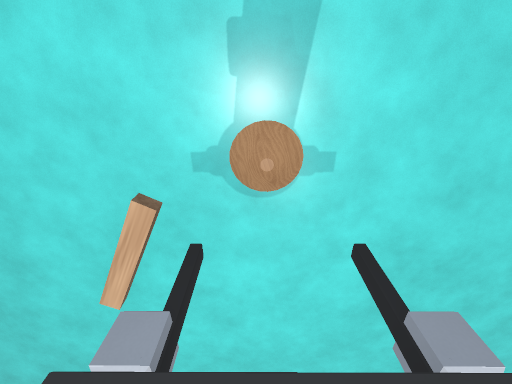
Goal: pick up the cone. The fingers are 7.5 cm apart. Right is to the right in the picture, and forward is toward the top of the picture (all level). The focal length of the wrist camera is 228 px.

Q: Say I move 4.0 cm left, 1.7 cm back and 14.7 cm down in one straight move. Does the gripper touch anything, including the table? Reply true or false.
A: true
